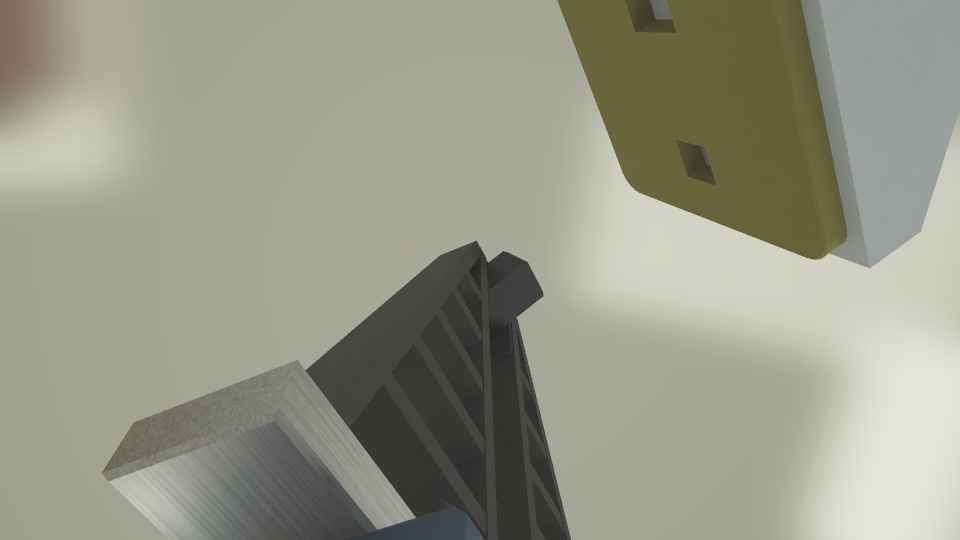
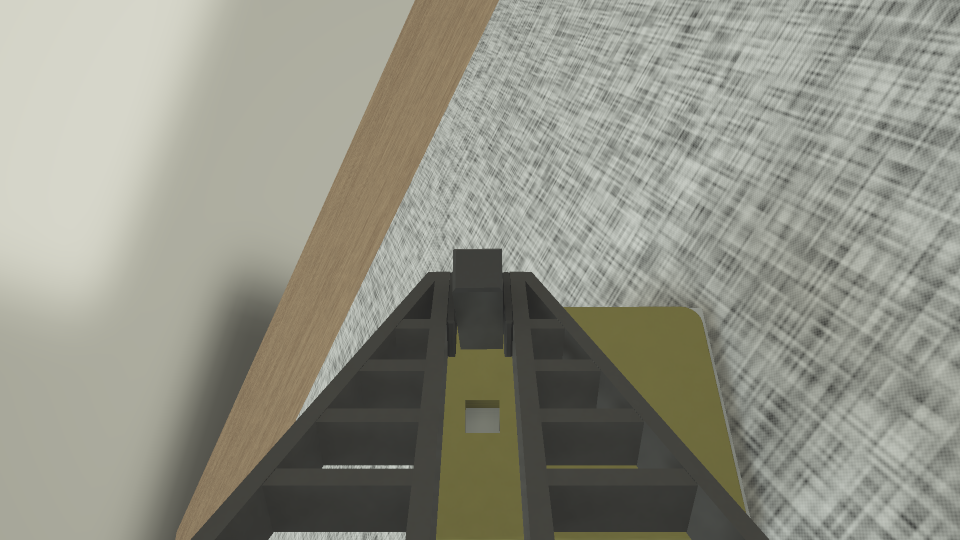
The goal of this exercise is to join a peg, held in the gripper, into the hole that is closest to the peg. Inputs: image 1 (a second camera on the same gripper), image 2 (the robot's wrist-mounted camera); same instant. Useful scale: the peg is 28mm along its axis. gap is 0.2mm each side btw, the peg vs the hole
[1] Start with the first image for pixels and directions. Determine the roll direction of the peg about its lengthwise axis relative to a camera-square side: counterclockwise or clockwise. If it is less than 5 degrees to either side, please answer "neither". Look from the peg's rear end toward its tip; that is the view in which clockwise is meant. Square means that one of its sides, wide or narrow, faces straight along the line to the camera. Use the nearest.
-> clockwise

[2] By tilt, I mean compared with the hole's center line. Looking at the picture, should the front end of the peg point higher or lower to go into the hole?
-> lower

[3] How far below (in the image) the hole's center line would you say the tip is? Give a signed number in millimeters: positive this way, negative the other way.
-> -0.5

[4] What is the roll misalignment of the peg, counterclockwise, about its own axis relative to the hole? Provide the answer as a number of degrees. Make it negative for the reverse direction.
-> 0.0

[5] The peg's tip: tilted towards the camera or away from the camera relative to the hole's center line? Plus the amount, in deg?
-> 5.1 degrees away

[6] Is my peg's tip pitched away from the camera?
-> Yes.
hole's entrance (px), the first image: (695, 162)
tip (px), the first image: (525, 271)
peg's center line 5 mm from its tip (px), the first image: (507, 285)
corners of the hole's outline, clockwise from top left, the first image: (675, 139), (704, 147), (716, 185), (687, 176)
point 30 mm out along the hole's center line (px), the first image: (585, 234)
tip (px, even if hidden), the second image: (481, 331)
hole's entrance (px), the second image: (482, 416)
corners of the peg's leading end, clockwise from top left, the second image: (463, 314), (499, 314), (500, 347), (463, 348)
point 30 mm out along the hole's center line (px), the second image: (481, 365)
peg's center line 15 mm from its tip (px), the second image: (479, 300)
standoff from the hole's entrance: 45.2 mm
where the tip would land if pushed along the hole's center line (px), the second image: (483, 413)
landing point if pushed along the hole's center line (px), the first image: (693, 161)

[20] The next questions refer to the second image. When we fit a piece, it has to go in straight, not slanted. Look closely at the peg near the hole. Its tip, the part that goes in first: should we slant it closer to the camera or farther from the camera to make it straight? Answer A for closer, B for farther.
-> A
